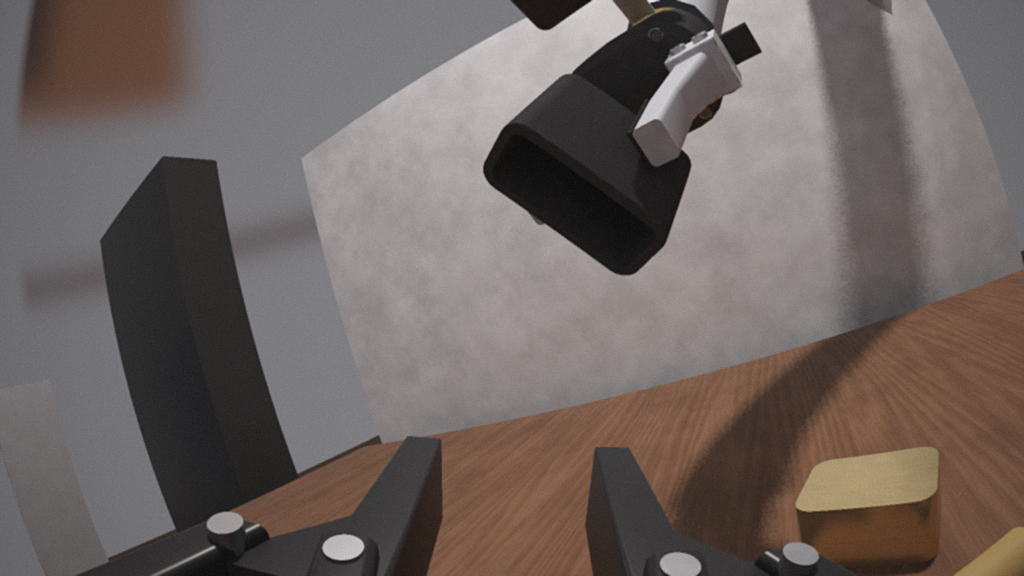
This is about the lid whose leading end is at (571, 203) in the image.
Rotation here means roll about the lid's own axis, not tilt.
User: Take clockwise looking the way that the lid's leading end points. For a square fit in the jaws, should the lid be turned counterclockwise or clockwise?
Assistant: Counterclockwise

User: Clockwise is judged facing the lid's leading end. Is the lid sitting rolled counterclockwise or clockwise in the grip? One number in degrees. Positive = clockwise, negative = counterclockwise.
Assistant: -22
